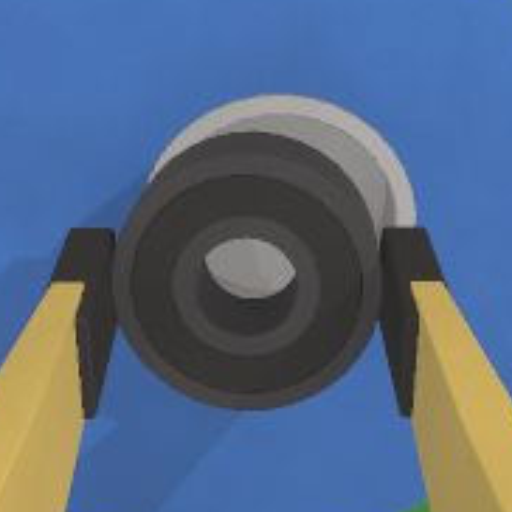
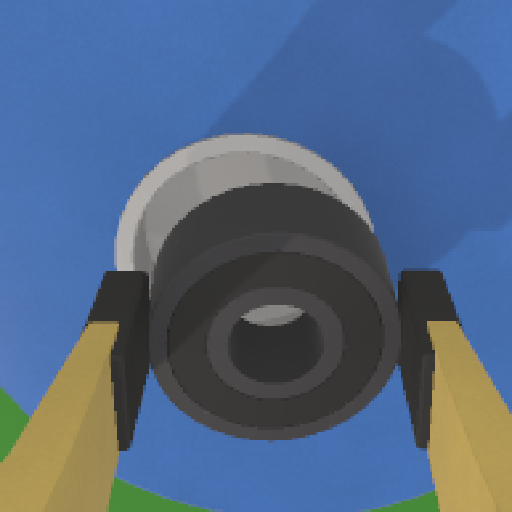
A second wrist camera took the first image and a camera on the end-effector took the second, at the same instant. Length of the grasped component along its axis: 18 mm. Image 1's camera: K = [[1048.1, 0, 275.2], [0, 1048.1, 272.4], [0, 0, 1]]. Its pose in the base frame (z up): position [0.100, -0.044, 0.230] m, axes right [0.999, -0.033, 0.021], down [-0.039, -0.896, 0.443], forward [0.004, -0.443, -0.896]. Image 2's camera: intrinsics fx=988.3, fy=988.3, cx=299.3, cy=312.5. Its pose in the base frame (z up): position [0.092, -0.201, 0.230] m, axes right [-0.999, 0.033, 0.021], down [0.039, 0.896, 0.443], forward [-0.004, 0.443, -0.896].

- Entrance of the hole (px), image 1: [278, 229]
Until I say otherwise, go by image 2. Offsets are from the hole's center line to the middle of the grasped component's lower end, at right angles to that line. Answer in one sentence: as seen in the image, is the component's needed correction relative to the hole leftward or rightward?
Its needed correction is leftward.
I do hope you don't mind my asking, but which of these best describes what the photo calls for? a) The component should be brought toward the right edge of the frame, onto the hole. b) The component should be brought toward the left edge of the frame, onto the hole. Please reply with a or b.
b
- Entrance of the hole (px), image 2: [246, 262]
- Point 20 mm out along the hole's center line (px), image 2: [243, 306]
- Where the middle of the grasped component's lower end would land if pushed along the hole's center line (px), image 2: [271, 264]
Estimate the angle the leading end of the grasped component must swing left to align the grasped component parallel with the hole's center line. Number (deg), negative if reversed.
-3
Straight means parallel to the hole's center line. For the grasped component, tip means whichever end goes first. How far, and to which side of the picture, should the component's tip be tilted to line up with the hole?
3° to the right
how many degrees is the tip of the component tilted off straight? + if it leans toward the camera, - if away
+7°
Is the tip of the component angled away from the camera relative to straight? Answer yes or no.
no
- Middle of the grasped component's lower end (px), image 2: [270, 289]
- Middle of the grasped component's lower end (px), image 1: [252, 254]
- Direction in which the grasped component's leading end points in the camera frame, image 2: [-0.07, -0.56, 0.83]
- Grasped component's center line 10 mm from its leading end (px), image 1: [249, 272]
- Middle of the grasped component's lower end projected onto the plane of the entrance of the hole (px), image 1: [252, 227]
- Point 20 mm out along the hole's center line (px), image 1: [281, 277]
